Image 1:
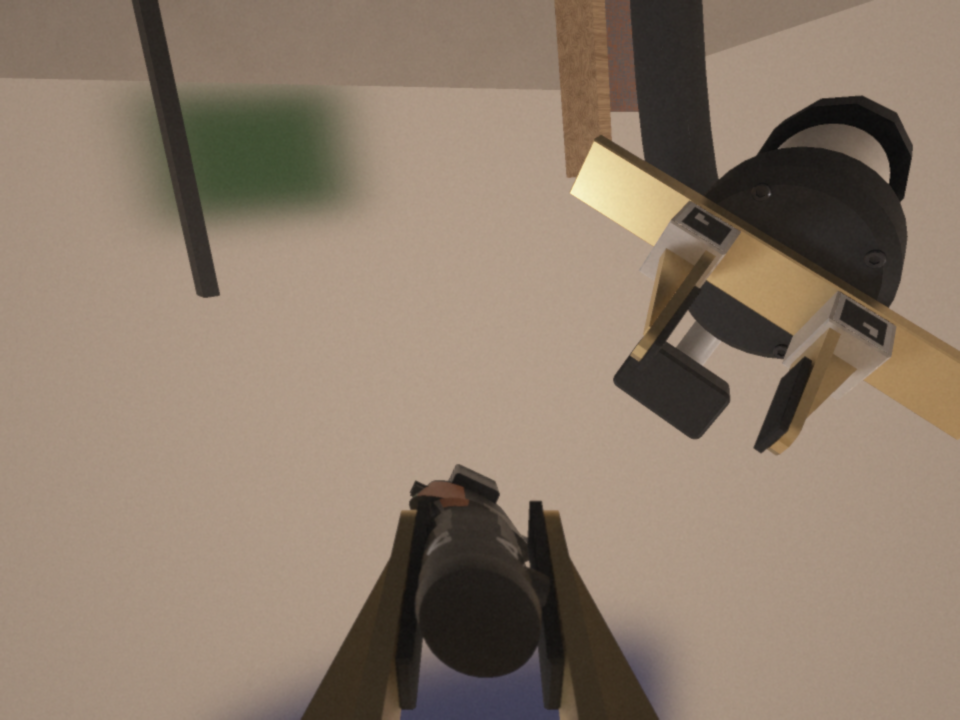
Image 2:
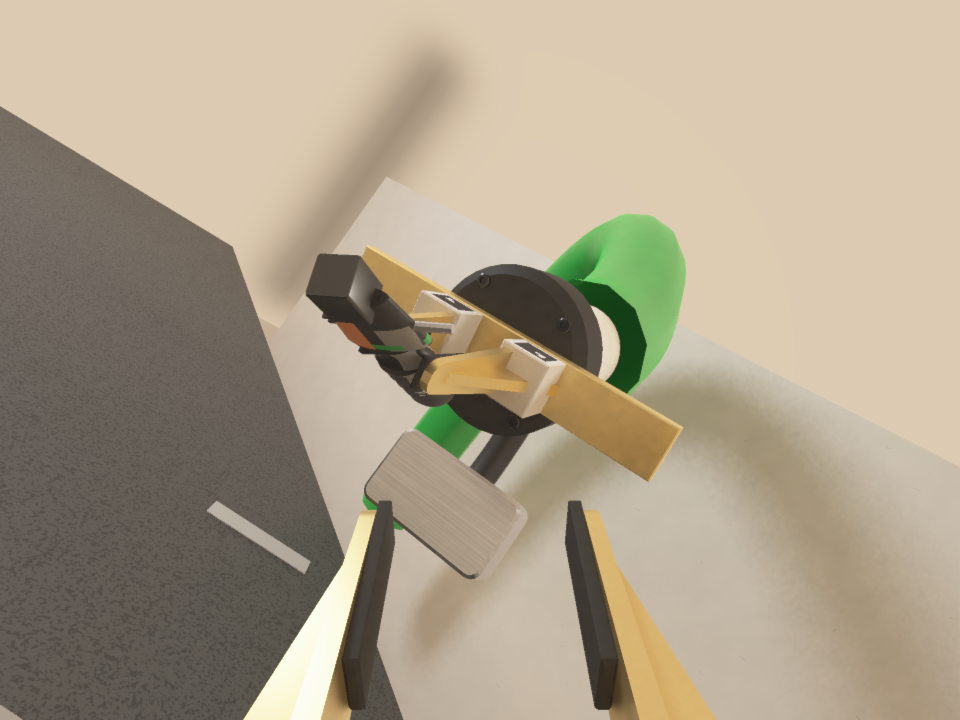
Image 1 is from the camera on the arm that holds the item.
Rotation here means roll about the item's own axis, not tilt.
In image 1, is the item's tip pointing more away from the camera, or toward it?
Away
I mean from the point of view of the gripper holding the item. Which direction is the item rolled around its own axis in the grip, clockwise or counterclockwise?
Clockwise
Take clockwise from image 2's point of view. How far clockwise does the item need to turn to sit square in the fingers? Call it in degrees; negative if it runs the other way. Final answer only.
25.4
